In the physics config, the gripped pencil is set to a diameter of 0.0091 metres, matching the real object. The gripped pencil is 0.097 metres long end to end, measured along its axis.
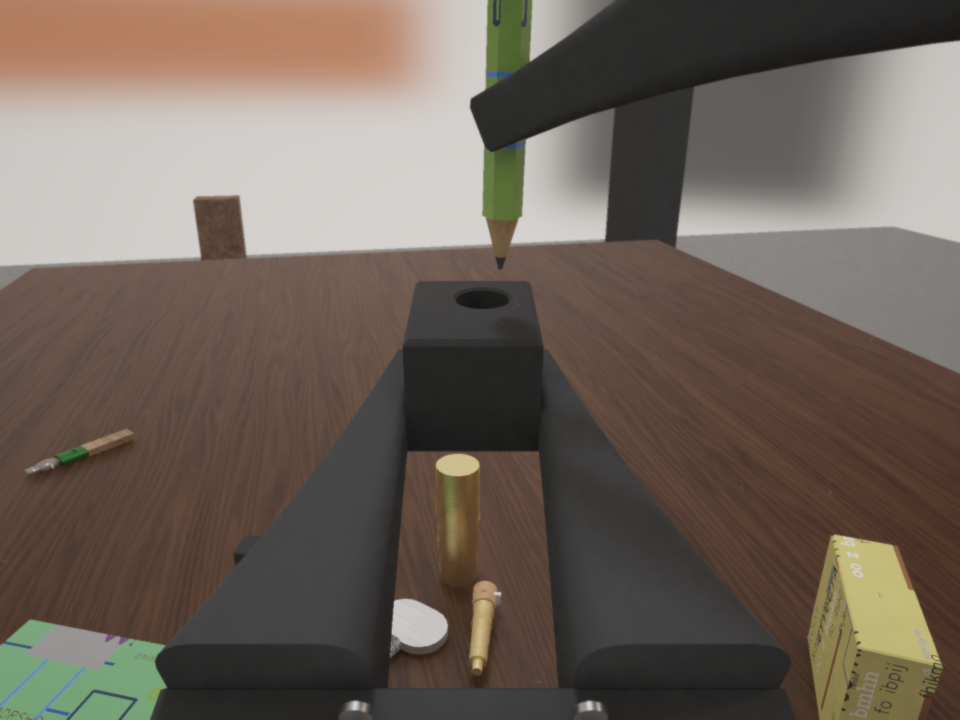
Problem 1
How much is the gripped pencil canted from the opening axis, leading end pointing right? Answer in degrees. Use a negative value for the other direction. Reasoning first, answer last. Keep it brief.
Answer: Leading end at (500, 268)
50 mm back along its center line: (508, 31)
If it were straight, that would be at (504, 31)
The difference has a component of 4.4 px right
At about 4.96 px/mm, that's 4.4 / 4.96 = 0.9 mm
Its tail end leans asin(0.9 / 50) = 1° that way, so its leading end points left
Answer: -1
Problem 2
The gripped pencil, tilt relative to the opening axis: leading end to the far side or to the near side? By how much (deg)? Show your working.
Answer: If it were straight, the gripped pencil would be seen about 71° from end-on
It's seen about 73° from end-on
Its tail end leans 73 - 71 = 2° to the far side, so its leading end points to the near side
Answer: near side, 2°
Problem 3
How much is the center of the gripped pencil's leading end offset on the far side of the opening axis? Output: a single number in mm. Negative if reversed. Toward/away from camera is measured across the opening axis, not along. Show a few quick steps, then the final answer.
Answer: Leading end at (500, 268), opening at (482, 297)
Gap along the axis ≈ 10.4 mm
Pushed straight in, it lands at (499, 310)
Its miss has a component of 12.2 px to the near side
Scale that way ≈ 1.55 px/mm
Offset = 12.2 / 1.55 = 7.9 mm
Answer: -7.9
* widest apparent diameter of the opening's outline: 53 px
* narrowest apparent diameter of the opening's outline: 20 px
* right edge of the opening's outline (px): (509, 297)
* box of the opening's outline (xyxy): [455, 288, 509, 307]
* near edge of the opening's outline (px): (481, 307)
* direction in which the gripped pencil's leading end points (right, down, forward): [-0.02, 0.91, 0.41]
